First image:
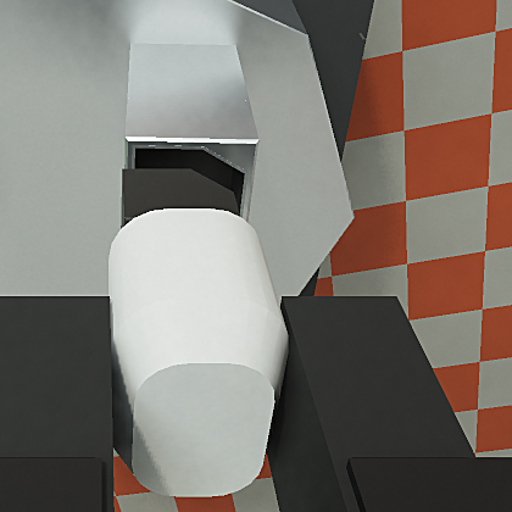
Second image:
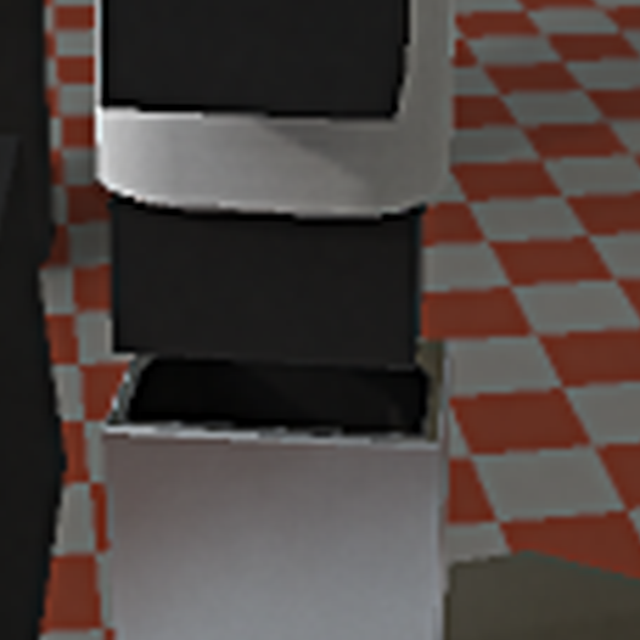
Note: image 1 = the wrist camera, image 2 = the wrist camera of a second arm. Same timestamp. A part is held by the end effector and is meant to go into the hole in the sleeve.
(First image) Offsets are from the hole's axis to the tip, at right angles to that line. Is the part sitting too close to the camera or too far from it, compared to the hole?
Too close

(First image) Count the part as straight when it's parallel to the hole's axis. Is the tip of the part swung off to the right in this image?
No.

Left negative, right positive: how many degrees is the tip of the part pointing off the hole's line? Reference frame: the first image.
-2.9°

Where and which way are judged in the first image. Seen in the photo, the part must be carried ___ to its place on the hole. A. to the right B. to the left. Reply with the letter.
A

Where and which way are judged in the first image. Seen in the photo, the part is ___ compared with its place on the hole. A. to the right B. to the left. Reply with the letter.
B
